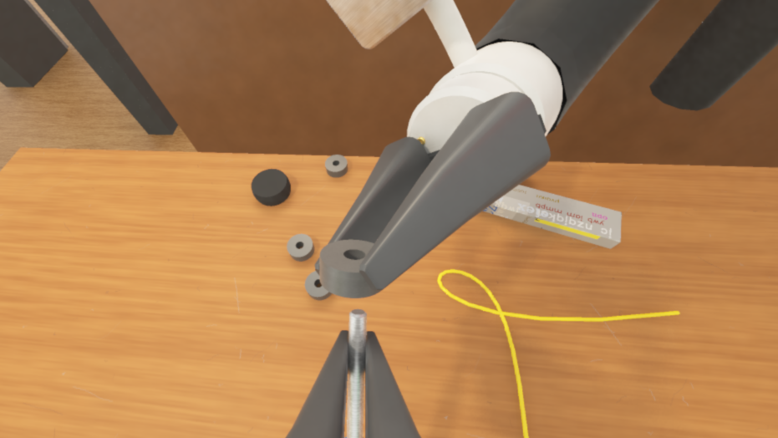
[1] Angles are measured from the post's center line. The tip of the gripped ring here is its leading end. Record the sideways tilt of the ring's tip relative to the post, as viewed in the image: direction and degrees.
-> Left, 1.9°

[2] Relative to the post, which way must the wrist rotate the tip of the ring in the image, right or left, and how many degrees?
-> Right, 1.9 degrees

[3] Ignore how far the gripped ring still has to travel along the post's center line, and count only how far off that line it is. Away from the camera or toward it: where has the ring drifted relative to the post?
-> Away from it

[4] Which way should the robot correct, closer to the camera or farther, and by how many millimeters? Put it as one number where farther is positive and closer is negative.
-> -6 mm

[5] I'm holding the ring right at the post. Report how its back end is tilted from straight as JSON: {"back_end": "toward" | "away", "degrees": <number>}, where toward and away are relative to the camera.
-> {"back_end": "toward", "degrees": 13.6}

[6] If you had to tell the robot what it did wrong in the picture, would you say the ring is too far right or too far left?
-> I'd say it's too far left.
